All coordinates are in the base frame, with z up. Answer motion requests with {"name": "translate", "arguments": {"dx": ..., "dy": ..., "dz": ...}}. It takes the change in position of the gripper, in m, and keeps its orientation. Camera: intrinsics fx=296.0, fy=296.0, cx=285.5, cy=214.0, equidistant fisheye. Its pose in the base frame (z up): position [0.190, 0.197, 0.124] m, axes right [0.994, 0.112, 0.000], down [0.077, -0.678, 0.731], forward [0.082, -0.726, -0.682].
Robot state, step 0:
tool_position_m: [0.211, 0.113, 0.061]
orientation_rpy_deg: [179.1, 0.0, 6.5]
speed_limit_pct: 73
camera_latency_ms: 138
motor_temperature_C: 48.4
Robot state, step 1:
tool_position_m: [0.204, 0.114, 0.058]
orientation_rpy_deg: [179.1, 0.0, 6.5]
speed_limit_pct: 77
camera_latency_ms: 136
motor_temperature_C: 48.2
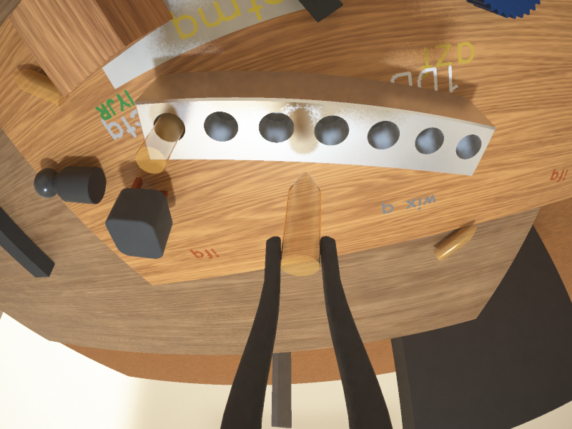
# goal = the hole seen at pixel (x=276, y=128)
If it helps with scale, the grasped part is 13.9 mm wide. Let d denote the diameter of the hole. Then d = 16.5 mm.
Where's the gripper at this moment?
[0.204, 0.114, 0.058]

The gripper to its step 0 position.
{"name": "translate", "arguments": {"dx": 0.007, "dy": -0.001, "dz": 0.003}}

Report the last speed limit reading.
77%

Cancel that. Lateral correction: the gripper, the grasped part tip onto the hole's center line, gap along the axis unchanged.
{"name": "translate", "arguments": {"dx": -0.015, "dy": 0.013, "dz": 0.000}}
